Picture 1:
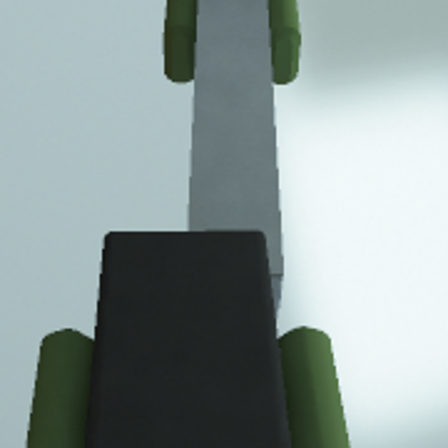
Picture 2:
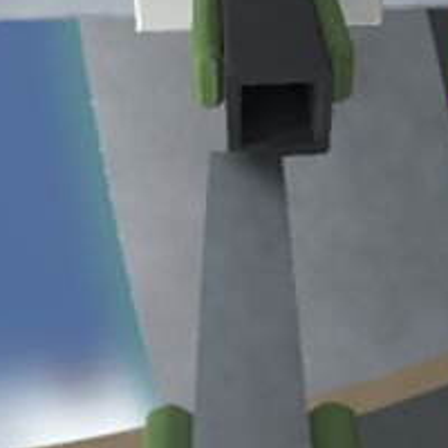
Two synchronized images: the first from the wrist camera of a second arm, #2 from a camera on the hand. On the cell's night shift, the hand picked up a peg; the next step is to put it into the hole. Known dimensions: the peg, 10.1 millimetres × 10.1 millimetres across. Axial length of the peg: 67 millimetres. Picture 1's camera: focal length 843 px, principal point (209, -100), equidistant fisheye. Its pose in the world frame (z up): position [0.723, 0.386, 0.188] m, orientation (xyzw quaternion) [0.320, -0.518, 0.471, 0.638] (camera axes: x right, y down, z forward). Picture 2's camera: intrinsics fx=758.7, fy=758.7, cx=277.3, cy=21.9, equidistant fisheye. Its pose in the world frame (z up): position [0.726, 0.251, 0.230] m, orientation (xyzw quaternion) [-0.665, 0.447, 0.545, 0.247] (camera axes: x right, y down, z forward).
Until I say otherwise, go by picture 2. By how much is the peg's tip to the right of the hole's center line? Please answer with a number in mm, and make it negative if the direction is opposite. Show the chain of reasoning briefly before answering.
Leading end at (246, 180), hole at (280, 116)
Gap along the axis ≈ 4.6 mm
Pushed straight in, it lands at (244, 159)
Its miss has a component of 40.1 px left
Scale that way ≈ 6.97 px/mm
Offset = 40.1 / 6.97 = 5.8 mm
Answer: -5.8

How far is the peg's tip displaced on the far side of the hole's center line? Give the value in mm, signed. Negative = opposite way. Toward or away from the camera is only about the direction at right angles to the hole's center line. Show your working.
Picture 2: leading end at (246, 180), hole at (280, 116)
Picture 1: leading end at (233, 301), hole at (185, 285)
Let g be the gap along the axis, d the offset away from picture 2's camera, and s the offset to the right in picture 2
s ≈ -5.7 mm
In picture 2 it looks 8.3 mm out along the axis: 0.61 g + 0.79 d + 0.03 s = 8.3
In picture 1 it looks -1.9 mm out along the axis: 0.73 g - 0.68 d + 0.06 s = -1.9
Solving: g = 4.6 mm, d = 7.2 mm
Answer: +7.2

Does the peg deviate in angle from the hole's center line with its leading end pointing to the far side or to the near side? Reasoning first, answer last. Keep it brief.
Leading end at (246, 180)
30 mm back along its center line: (248, 328)
If it were straight, that would be at (261, 354)
The difference has a component of 24.1 px to the near side
At about 5.11 px/mm, that's 24.1 / 5.11 = 4.7 mm
Its back end leans asin(4.7 / 30) = 9° that way, so its leading end points to the far side
Answer: Far side
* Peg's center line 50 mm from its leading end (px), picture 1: (231, 17)
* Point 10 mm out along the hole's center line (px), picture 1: (184, 217)
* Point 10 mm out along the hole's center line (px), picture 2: (286, 162)
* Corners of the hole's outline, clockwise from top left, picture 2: (241, 86), (319, 84), (315, 144), (242, 147)
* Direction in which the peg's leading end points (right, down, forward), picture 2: [-0.04, -0.37, 0.93]
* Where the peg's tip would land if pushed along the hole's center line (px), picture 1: (235, 333)

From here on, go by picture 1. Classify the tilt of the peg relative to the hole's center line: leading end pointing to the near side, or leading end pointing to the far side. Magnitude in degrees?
Far side, 9°
